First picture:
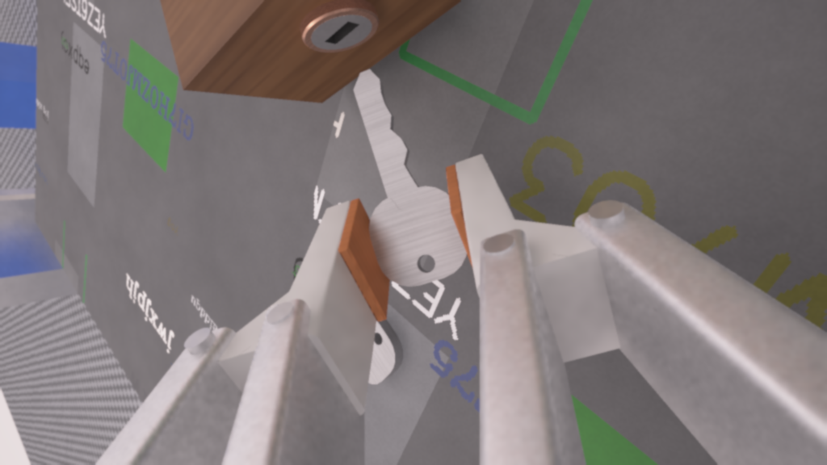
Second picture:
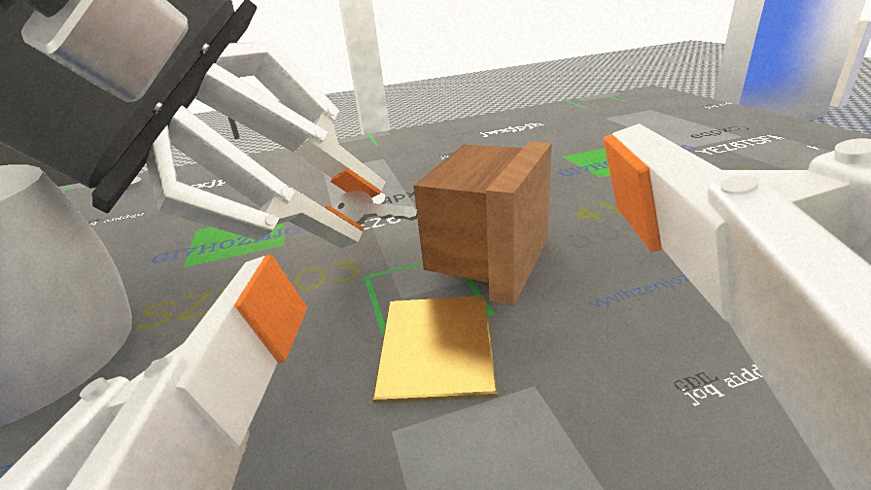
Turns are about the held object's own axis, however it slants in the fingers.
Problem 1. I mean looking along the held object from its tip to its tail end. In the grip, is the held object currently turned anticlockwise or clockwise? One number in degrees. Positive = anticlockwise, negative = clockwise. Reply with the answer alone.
0.0
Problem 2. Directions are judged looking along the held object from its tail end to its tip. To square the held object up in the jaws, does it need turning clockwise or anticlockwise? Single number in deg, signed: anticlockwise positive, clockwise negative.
0.0
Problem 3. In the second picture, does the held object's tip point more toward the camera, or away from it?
toward
